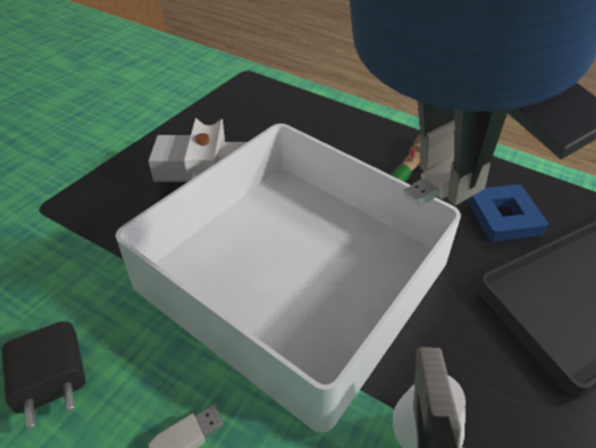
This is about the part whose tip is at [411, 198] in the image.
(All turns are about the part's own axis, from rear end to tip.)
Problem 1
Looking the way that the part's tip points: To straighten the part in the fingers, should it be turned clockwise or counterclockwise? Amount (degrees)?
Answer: 21 deg counterclockwise

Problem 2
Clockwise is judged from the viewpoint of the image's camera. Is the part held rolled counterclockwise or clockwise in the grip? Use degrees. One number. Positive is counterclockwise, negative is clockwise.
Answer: 21

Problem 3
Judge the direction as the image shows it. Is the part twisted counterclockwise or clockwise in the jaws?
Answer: counterclockwise

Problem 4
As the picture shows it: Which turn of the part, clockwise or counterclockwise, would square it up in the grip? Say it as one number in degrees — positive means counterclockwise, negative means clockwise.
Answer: -21
